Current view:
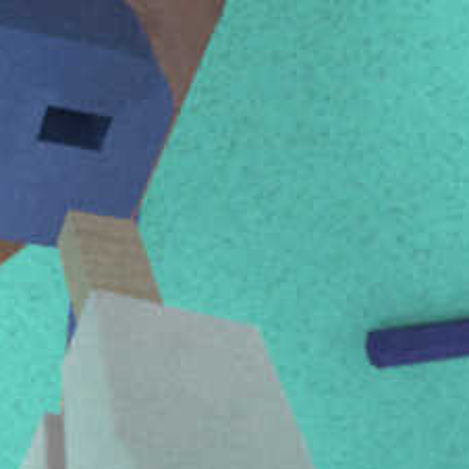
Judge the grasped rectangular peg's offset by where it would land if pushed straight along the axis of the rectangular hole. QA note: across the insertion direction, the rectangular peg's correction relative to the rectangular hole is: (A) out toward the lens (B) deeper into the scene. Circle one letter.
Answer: A

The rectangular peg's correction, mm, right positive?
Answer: 1.0 mm
